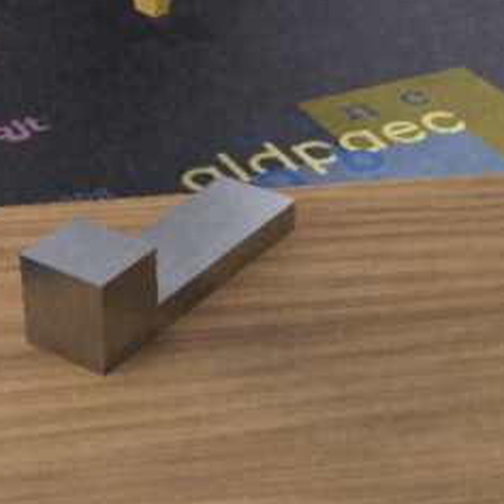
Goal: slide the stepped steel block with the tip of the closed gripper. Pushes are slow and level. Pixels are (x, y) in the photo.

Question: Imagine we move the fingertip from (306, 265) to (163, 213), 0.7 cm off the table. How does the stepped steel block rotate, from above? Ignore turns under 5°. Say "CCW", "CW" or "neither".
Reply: CCW
